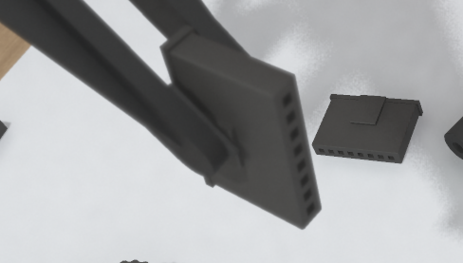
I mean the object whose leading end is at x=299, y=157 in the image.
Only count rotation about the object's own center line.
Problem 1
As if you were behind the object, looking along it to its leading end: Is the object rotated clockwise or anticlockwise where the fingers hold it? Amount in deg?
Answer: 6° anticlockwise
